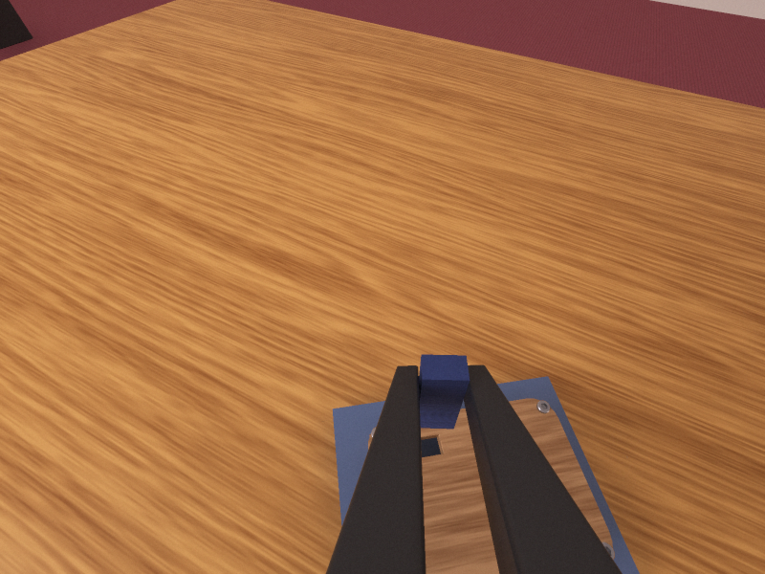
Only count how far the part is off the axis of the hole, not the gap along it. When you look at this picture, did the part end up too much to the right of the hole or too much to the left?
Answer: left

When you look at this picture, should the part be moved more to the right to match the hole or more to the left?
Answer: right

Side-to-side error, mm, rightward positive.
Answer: -2.9 mm

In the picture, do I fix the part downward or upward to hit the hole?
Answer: Fix it downward in the picture.

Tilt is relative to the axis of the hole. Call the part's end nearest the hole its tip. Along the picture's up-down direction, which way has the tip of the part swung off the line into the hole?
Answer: Downward

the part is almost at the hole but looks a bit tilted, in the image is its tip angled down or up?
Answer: its tip is angled down.

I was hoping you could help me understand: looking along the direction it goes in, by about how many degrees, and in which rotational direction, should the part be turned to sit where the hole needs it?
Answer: 12° counterclockwise

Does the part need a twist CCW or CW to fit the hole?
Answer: It needs a 12° twist CCW.

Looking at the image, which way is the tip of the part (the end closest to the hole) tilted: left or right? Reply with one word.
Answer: right

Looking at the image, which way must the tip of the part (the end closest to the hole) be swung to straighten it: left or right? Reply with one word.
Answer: left

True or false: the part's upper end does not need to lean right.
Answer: false
